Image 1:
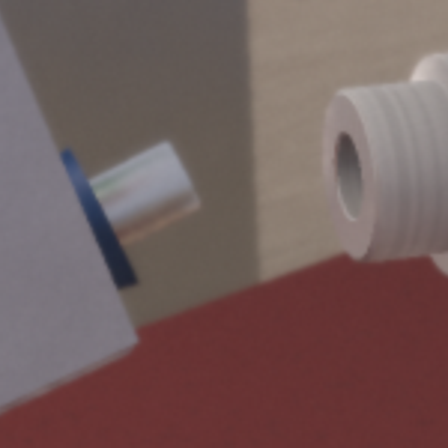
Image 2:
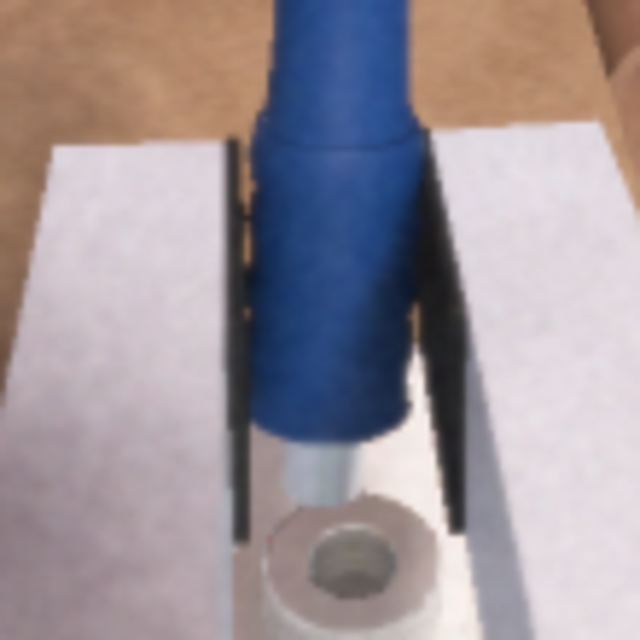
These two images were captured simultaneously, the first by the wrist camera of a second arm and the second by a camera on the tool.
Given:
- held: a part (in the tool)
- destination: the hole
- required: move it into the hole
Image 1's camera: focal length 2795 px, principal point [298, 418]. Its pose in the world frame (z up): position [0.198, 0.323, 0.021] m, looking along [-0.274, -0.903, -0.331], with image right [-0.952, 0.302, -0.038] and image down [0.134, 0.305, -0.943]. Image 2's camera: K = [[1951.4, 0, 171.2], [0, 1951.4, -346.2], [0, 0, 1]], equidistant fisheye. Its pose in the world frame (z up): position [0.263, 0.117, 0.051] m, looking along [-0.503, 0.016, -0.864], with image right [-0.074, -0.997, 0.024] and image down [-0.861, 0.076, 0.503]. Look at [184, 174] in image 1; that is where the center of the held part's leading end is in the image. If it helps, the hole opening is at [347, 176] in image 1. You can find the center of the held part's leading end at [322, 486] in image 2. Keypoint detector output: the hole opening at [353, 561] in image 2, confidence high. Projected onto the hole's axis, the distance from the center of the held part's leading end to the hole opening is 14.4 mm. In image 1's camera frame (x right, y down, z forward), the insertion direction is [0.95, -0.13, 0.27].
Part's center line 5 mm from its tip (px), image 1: [129, 202]
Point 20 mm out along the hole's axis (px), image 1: [111, 204]
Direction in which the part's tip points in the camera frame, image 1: [0.89, -0.46, 0.04]
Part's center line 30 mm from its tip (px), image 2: [338, 112]
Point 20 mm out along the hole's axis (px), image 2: [350, 414]
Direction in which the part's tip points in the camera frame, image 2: [-0.01, 0.99, 0.13]
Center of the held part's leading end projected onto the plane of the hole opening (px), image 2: [325, 588]
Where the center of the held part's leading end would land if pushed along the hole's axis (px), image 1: [356, 154]
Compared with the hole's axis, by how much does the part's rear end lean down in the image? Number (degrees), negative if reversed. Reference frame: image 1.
21
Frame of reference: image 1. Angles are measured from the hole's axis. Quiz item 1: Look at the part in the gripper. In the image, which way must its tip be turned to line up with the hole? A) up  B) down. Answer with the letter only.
B
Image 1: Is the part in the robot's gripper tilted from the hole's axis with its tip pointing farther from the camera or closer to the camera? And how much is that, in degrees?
Closer, 11°
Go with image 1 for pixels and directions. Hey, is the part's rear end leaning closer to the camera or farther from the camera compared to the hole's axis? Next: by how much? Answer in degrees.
Farther, 11°
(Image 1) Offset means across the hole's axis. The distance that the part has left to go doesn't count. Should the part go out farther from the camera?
Yes
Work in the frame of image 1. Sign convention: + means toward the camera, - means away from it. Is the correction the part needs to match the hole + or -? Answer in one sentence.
The correction is -.
